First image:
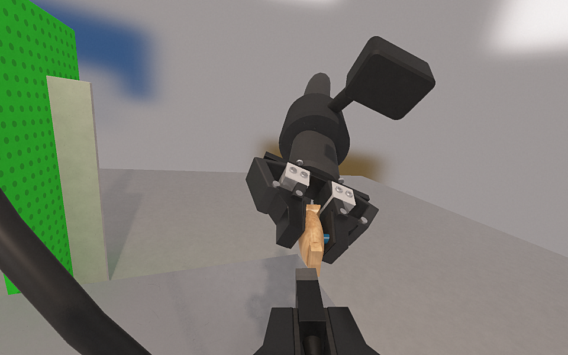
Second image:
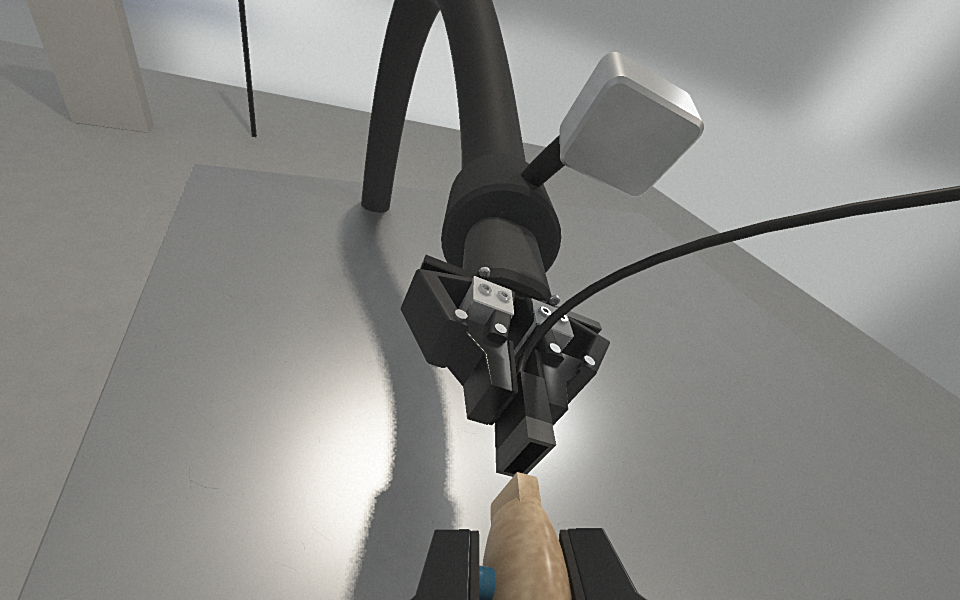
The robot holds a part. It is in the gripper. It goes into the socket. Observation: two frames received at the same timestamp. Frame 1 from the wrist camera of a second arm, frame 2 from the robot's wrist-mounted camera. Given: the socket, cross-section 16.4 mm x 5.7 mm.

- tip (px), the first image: [315, 264]
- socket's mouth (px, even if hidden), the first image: [305, 286]
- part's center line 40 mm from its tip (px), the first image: [307, 221]
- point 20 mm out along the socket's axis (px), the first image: [301, 256]
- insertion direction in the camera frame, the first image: [0.00, 0.31, -0.95]
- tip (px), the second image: [512, 490]
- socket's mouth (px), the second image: [525, 459]
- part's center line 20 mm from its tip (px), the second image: [520, 587]
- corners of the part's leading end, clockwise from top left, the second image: [516, 472], [536, 476], [509, 506], [491, 503]
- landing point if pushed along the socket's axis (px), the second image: [510, 450]
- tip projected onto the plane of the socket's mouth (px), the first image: [319, 281]
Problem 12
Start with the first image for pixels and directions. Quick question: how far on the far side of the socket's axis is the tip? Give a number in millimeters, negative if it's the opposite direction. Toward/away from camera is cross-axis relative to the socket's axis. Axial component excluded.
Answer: -1.5
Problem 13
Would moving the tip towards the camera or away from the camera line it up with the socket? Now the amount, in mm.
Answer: away, 1.5 mm
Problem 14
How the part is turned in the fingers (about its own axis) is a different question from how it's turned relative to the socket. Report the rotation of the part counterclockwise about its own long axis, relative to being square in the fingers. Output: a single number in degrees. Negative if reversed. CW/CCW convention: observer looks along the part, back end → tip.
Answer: -22
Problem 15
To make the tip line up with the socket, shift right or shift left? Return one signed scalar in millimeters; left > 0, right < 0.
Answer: 6.3
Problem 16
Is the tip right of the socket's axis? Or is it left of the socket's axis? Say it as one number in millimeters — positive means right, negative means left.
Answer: 6.3
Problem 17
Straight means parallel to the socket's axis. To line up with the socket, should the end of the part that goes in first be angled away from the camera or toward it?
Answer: toward
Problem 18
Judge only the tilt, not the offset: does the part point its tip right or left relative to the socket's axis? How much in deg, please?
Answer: 0°
